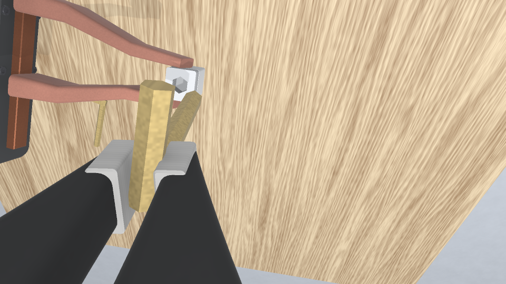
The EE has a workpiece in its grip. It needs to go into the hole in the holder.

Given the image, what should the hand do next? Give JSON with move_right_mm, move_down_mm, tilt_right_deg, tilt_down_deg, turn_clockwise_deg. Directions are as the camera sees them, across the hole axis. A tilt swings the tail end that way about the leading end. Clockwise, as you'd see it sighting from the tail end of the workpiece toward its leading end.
{"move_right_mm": -11.3, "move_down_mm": -3.7, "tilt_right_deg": 0, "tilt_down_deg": -10, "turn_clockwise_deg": -4}
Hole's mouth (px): (179, 85)
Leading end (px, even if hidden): (193, 98)
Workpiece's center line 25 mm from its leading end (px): (184, 116)

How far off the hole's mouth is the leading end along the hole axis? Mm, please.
Hard to tell when looking along the axis: roughly 16 to 38 mm. A look from the side would help.
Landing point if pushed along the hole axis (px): (201, 92)
